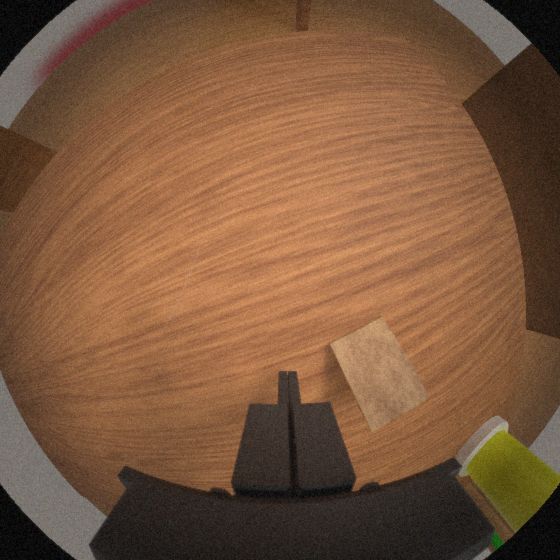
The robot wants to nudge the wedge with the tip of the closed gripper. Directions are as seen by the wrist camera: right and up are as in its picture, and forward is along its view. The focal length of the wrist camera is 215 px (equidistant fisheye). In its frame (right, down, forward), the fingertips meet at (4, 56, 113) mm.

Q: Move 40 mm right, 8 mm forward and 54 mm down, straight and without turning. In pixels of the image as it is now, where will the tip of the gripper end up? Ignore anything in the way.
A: (341, 434)

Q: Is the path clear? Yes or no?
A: Yes
